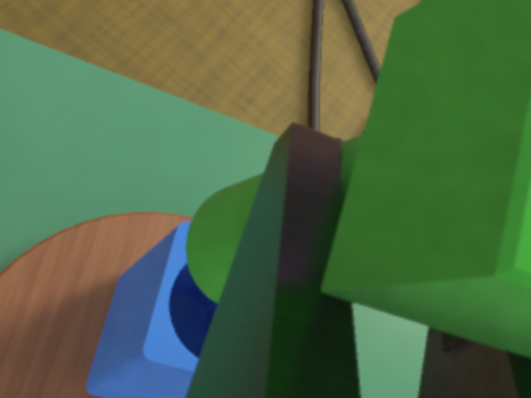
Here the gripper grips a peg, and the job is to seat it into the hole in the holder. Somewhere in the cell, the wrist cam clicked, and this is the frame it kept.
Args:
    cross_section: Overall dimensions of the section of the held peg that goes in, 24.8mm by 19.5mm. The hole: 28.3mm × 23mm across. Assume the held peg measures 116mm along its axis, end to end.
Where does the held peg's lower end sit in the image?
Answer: (248, 245)

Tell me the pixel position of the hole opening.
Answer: (228, 305)

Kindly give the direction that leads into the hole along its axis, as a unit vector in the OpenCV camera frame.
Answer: [-0.56, 0.40, 0.73]

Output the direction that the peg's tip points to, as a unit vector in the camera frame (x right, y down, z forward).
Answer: [-0.54, 0.22, 0.82]

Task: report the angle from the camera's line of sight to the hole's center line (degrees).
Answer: 25

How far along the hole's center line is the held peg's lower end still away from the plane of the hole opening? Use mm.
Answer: 42.6 mm

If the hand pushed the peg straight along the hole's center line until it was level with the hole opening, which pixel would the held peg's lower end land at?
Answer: (175, 297)

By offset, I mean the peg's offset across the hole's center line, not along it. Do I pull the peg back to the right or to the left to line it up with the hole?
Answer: right

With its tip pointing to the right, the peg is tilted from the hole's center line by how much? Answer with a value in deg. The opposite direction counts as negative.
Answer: 1

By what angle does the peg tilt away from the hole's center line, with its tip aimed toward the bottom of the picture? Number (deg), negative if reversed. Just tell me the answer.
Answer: -12
